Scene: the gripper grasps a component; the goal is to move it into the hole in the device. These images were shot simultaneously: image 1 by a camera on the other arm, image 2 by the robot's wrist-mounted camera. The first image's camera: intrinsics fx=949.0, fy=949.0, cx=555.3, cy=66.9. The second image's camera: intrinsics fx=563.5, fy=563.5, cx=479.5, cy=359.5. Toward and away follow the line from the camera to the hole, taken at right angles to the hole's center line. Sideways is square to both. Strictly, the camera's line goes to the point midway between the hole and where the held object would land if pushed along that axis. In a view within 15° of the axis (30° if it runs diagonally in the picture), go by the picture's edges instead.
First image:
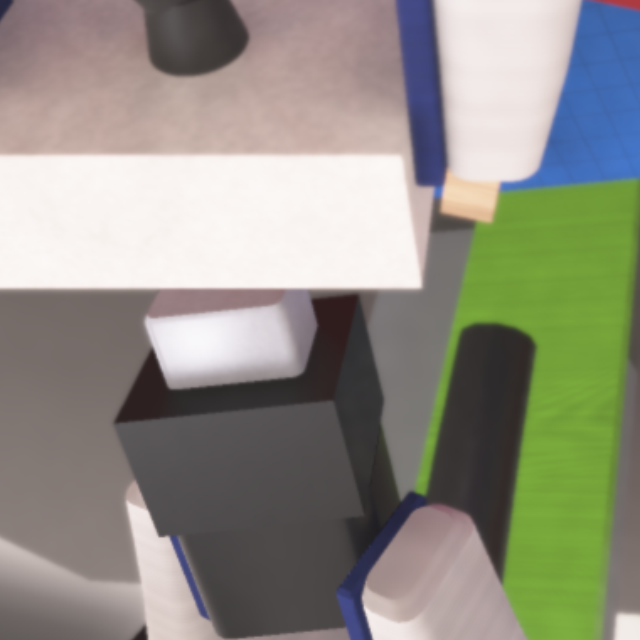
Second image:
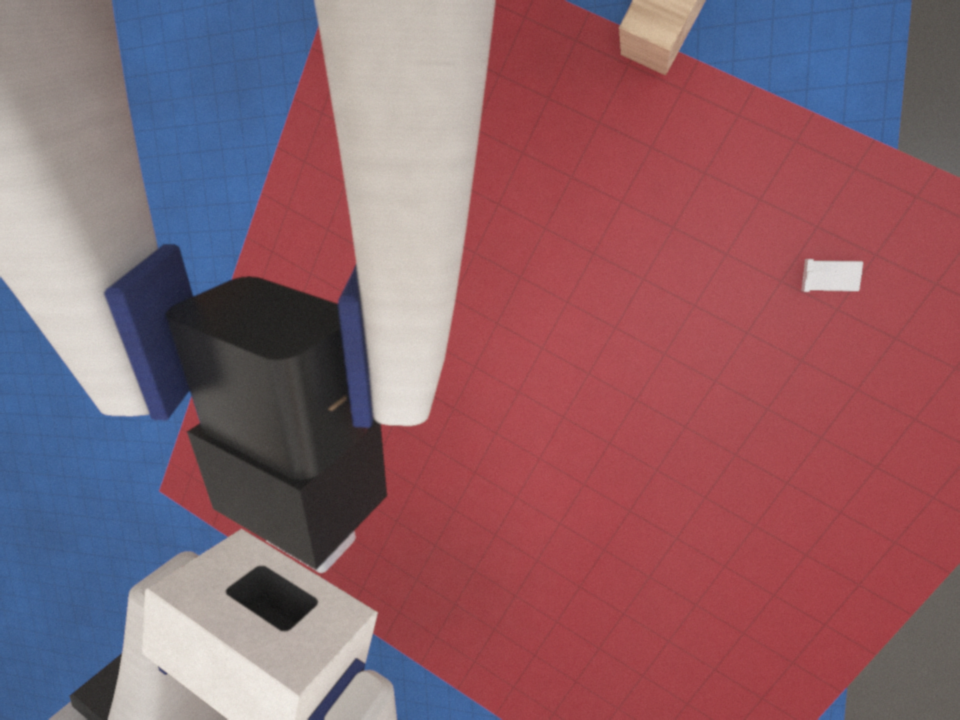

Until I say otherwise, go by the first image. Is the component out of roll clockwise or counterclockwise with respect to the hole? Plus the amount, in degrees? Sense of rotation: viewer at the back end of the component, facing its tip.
3° clockwise
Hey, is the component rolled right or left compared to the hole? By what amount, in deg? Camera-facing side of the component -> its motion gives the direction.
3° right
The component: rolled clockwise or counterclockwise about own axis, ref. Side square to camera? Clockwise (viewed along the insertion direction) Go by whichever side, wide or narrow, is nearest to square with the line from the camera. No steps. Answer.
Counterclockwise
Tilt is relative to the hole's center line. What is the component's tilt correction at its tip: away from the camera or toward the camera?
The tip needs 17° toward the camera.
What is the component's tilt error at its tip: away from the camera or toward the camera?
The tip is off by 17° away from the camera.
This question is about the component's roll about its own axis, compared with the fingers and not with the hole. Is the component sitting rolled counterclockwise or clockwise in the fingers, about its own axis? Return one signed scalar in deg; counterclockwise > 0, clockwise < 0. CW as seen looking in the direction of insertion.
-29
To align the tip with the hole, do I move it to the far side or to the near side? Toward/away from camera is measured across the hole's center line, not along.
Near side
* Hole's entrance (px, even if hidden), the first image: (242, 177)
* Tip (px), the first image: (223, 286)
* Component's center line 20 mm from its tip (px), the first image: (268, 428)
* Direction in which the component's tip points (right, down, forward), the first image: [-0.10, -0.90, -0.42]
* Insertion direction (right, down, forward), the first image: [0.00, -0.75, -0.66]
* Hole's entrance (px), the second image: (272, 596)
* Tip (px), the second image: (309, 539)
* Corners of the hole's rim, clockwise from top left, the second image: (221, 591), (261, 563), (321, 601), (285, 634)
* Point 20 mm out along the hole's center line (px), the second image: (285, 510)
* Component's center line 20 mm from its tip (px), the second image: (291, 453)
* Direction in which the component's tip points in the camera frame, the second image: [-0.03, 0.83, 0.55]
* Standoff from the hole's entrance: 16.9 mm
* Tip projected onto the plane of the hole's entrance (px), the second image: (296, 611)
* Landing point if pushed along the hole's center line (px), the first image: (180, 176)
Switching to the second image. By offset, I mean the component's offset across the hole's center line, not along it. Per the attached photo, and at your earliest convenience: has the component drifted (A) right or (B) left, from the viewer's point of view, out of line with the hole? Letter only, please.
A
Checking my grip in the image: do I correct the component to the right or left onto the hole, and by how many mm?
Left, 4.7 mm
